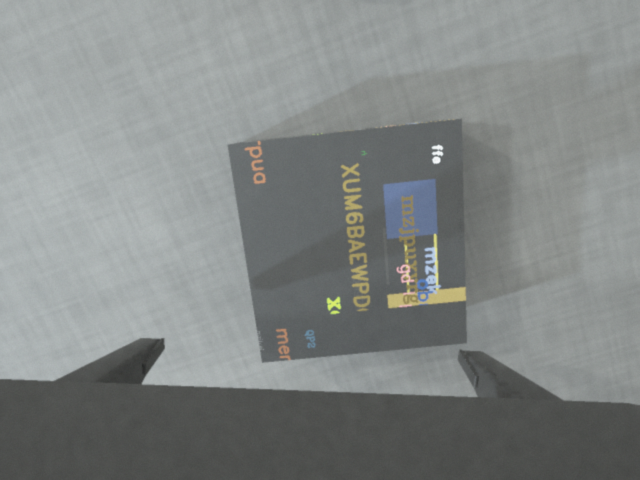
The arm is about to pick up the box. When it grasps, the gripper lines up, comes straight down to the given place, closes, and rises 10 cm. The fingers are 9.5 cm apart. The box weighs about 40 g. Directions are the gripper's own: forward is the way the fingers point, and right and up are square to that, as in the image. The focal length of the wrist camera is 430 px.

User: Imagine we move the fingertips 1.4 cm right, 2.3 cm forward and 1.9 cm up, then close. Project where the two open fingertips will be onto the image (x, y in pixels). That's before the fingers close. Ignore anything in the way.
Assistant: [222, 266] and [483, 277]

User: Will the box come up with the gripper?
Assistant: Yes

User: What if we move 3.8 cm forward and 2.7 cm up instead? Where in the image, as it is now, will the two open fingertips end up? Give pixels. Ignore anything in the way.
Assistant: [195, 233] and [436, 243]

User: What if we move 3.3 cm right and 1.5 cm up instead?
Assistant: [267, 303] and [567, 315]

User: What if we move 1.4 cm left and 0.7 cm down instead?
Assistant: [123, 359] and [413, 371]

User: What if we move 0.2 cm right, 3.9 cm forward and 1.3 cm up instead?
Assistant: [203, 265] and [438, 275]
